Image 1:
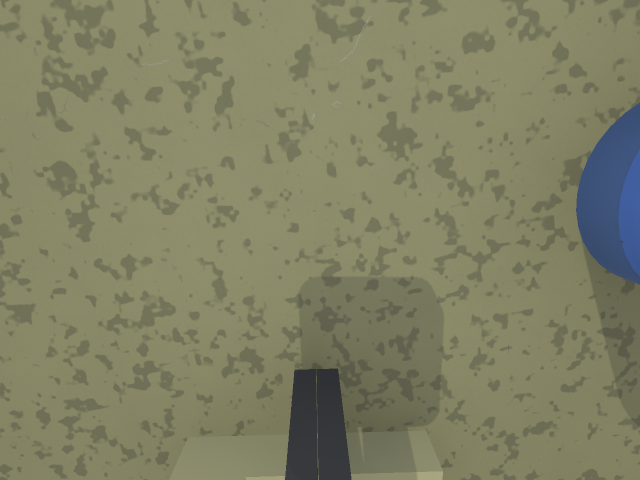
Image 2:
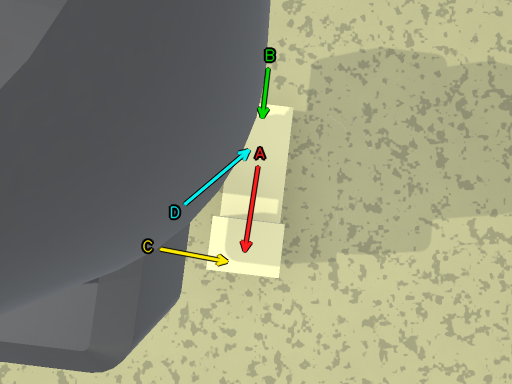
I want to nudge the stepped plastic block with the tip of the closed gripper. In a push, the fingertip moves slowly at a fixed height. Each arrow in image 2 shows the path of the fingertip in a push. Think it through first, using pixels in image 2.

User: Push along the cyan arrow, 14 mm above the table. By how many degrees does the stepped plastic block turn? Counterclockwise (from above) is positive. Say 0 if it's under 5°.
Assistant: Center of mass: (251, 204)
Path: (185, 203) to (248, 150)
Looking along the push, its line passes 23 mm left of the center of mass.
Pushing on the left turns it clockwise.
Answer: -27
